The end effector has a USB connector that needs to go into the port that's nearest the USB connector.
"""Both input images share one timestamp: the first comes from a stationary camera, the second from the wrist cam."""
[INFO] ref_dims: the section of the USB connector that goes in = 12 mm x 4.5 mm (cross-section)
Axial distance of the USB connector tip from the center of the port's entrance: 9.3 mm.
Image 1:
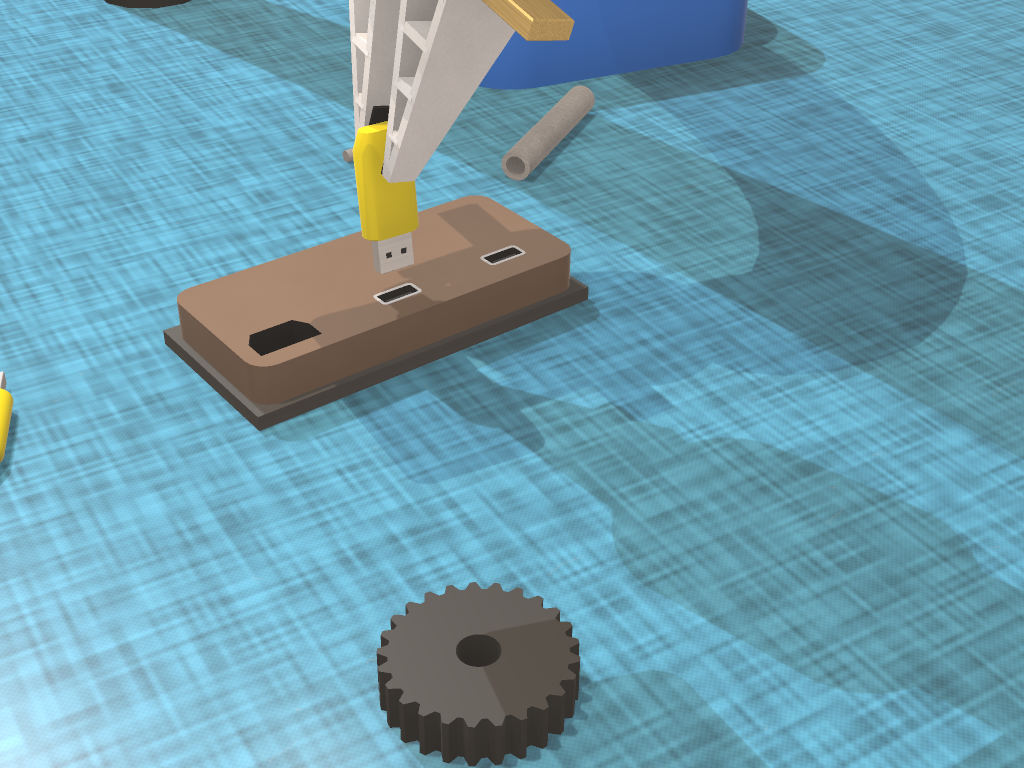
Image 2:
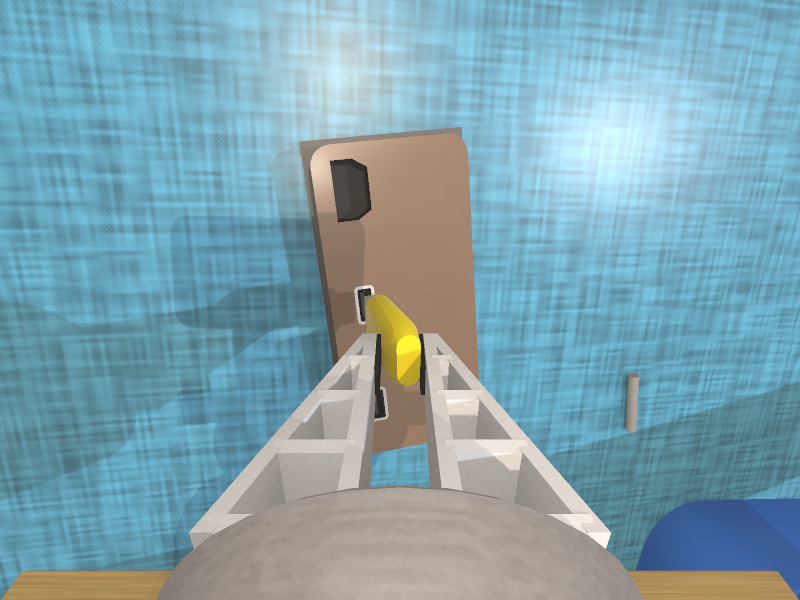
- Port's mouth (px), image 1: (397, 293)
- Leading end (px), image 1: (394, 267)
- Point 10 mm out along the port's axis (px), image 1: (396, 265)
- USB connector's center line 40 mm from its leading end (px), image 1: (382, 145)
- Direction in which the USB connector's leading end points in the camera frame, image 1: [0.05, 0.87, 0.49]
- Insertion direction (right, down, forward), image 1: [-0.01, 0.83, 0.55]
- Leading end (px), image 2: (370, 311)
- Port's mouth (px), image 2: (365, 305)
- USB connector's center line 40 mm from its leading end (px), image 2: (402, 352)
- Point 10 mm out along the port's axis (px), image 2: (369, 313)
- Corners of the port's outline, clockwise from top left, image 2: (357, 289), (370, 287), (374, 319), (361, 321)
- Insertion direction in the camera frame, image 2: [-0.18, -0.27, 0.94]
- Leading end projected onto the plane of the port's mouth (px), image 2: (367, 304)
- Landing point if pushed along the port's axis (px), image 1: (395, 292)

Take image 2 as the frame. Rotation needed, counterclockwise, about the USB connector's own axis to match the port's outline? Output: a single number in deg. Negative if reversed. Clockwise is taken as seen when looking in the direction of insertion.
5

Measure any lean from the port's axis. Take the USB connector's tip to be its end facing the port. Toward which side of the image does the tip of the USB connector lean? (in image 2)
Left
